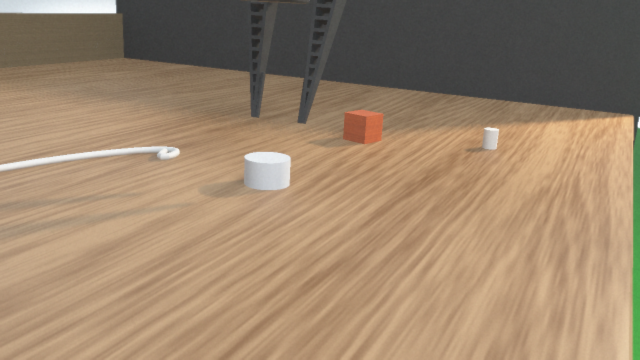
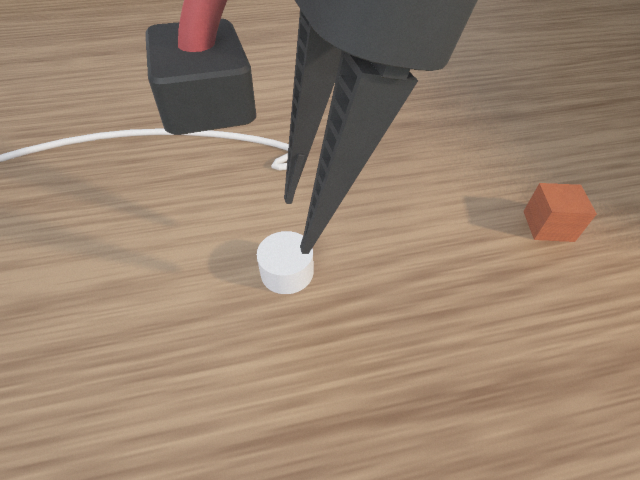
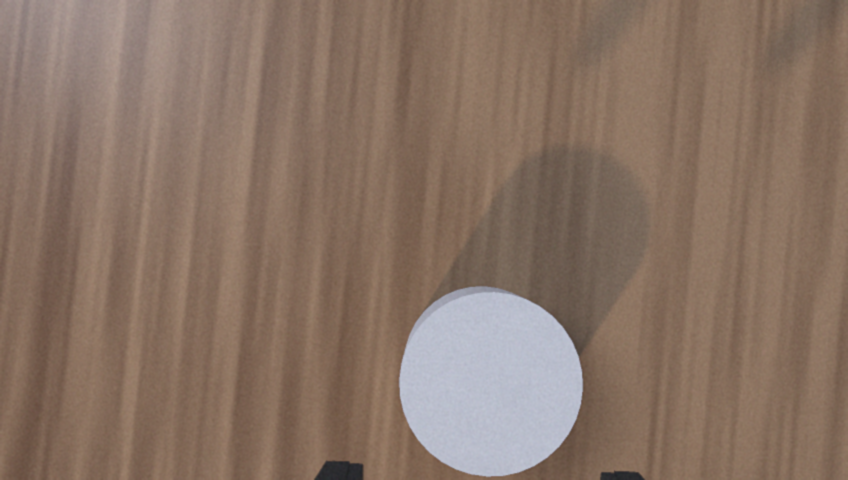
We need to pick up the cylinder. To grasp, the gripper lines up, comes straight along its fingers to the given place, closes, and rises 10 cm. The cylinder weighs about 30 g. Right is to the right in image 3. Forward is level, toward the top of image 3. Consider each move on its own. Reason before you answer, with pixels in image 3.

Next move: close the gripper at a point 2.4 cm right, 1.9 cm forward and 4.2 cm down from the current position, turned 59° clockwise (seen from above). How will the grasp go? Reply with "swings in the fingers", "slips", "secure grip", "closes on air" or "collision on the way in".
Open fingertips: (524, 261) and (606, 404)
Their height above the table: 1.6 cm
Way in: clear.
The fingers overlap it by 1.0 cm from their tips.
They meet a corner or a slope.
That's too steep for friction to hold.
Answer: slips

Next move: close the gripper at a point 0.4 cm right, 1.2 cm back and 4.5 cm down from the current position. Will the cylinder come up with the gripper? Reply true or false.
Open fingertips: (401, 456) and (563, 461)
Their height above the table: 1.3 cm
Way in: clear.
The fingers overlap it by 0.8 cm from their tips.
They only catch its edge, so the first finger pushes it aside.
Answer: false
